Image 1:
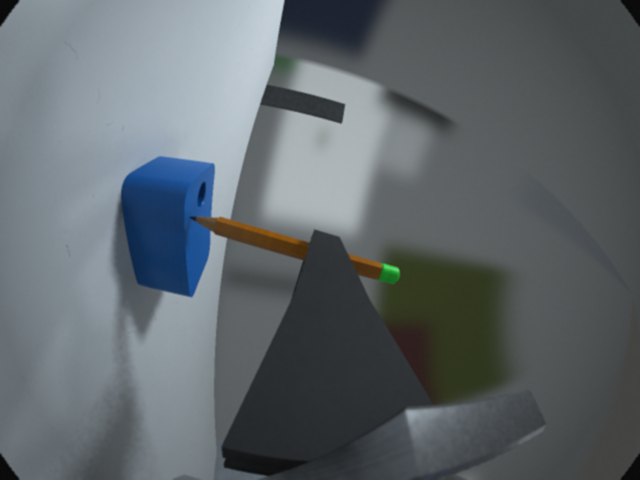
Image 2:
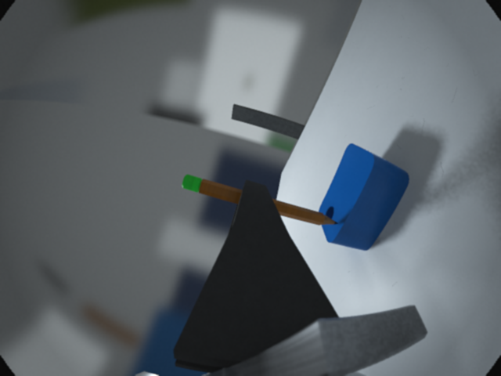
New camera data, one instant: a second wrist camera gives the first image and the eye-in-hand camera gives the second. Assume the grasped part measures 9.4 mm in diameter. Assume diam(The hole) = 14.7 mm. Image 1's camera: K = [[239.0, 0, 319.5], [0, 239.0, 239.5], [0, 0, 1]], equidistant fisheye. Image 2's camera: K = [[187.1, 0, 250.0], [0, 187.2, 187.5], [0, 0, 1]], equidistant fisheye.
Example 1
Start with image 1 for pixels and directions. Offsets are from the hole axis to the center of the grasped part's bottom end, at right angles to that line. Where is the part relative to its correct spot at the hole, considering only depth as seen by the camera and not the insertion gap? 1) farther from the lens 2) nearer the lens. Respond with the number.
2

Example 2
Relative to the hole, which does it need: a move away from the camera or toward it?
away

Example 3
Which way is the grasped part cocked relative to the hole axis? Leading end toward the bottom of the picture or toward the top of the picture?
Up

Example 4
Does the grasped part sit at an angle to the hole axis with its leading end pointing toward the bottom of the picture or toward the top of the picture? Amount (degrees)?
6° up

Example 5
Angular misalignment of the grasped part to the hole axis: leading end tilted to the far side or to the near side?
Far side

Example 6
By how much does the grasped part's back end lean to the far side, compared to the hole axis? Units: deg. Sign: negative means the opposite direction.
-5

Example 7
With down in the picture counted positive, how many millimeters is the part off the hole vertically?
12.8 mm

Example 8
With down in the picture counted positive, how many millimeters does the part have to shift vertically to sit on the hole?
-12.8 mm

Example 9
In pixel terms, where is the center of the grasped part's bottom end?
[190, 217]

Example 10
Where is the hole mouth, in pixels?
[201, 195]

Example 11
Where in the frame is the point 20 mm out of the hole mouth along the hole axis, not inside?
[234, 200]

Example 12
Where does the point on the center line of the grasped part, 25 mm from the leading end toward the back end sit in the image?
[234, 230]

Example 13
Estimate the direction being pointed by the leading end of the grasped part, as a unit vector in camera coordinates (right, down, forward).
[-0.95, -0.28, -0.15]

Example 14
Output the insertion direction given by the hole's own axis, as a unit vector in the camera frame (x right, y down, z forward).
[-0.96, -0.17, -0.24]

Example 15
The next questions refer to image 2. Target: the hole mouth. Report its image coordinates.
[329, 214]

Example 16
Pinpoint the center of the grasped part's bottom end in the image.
[337, 223]

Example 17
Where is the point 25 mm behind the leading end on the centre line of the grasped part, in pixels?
[310, 216]

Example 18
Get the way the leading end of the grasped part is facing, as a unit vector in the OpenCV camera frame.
[0.95, 0.28, 0.15]

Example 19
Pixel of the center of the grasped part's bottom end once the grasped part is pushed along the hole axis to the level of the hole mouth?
[337, 223]

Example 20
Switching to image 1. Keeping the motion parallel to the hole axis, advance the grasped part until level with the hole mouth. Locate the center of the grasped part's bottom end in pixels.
[189, 217]

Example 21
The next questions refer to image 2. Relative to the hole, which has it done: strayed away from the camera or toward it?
toward

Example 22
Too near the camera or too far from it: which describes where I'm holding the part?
Too near the camera.
